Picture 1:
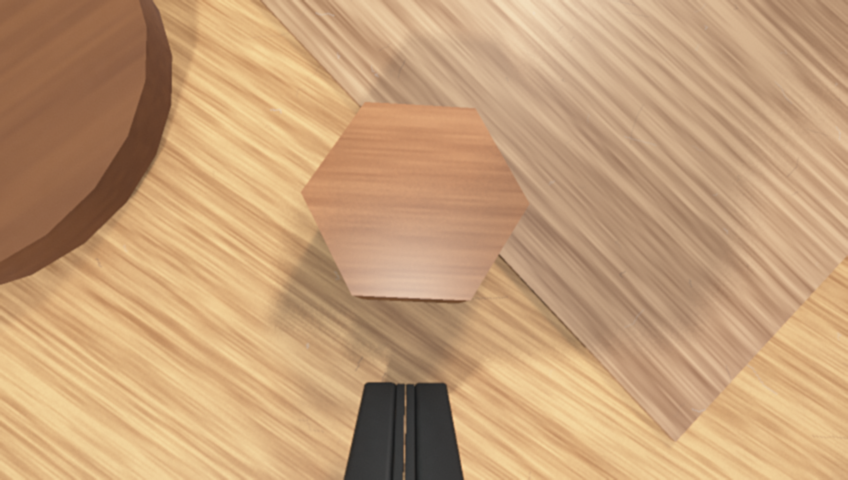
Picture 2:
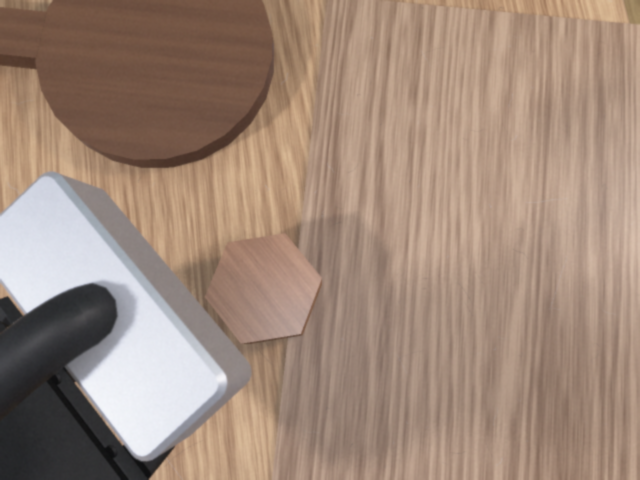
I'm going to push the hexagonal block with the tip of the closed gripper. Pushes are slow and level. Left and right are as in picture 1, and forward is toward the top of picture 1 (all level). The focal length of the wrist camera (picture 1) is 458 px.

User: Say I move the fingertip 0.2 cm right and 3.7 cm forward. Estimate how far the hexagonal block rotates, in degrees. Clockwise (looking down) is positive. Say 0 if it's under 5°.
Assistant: 0
